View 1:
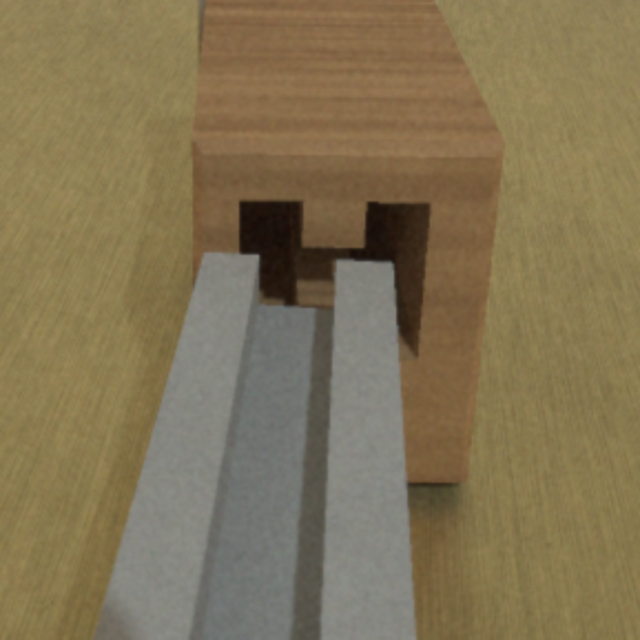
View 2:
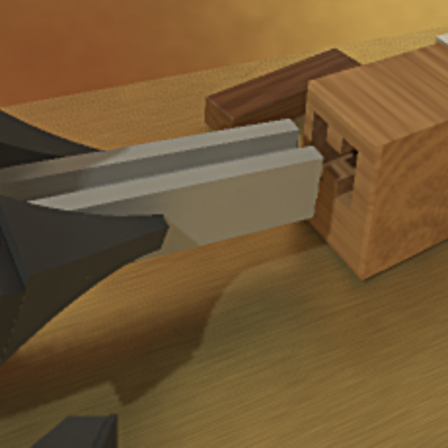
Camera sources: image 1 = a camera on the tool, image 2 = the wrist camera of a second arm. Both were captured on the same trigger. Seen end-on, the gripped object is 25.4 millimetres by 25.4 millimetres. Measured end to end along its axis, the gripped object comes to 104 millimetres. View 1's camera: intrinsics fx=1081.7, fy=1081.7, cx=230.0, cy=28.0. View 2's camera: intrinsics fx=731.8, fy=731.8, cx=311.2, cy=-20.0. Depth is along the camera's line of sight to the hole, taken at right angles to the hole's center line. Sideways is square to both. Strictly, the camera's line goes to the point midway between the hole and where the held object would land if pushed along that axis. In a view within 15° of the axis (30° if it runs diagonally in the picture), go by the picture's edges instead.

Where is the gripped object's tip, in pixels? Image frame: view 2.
(304, 166)
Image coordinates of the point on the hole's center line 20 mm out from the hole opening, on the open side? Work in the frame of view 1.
(342, 373)
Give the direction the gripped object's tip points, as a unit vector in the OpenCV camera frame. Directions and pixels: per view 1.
[0.11, -0.28, 0.95]
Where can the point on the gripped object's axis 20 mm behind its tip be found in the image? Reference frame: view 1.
(287, 426)
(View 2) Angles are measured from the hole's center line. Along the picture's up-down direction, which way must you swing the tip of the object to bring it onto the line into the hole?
Upward
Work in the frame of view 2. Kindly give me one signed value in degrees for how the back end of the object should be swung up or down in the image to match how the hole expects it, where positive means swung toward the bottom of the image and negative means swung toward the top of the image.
+7°
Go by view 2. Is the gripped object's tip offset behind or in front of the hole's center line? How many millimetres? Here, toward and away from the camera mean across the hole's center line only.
5.9 mm behind
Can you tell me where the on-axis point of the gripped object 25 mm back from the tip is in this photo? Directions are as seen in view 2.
(241, 179)
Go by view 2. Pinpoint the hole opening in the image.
(331, 160)
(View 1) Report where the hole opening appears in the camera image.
(331, 282)
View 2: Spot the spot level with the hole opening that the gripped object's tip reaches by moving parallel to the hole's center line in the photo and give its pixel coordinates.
(322, 159)
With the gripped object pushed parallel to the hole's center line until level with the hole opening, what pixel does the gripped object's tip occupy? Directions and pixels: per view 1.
(293, 299)
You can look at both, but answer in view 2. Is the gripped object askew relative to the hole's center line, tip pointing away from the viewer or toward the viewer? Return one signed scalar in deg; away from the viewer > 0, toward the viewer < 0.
-1
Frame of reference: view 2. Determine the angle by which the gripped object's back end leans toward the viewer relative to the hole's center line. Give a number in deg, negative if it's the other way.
-1
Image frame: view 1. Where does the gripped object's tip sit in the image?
(296, 335)
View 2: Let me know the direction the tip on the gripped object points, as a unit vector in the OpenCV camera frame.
[0.87, -0.06, 0.49]
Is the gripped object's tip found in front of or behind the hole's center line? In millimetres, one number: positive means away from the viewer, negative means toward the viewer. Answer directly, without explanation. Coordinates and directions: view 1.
2.4
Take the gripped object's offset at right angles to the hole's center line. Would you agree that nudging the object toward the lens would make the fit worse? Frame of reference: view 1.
No
